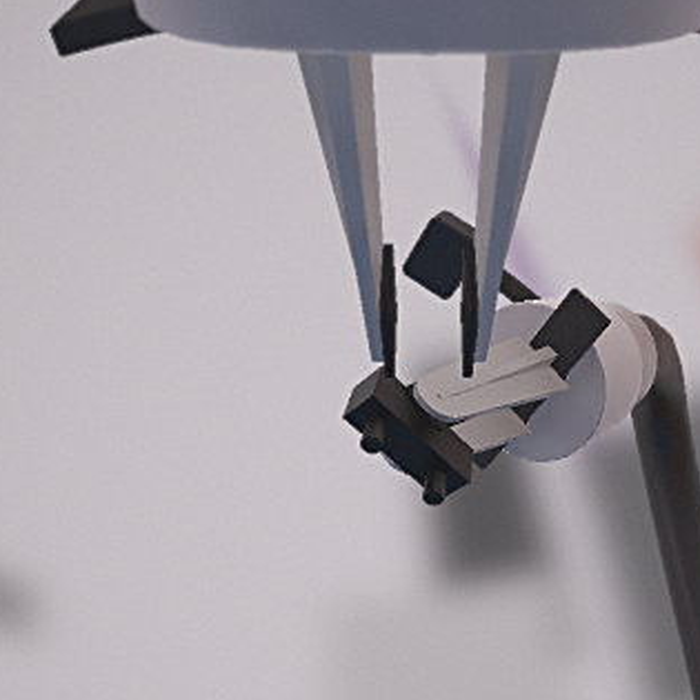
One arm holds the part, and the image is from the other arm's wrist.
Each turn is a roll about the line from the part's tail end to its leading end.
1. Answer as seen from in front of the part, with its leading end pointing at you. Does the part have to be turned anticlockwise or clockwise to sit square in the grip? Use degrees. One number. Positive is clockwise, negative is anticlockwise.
-18
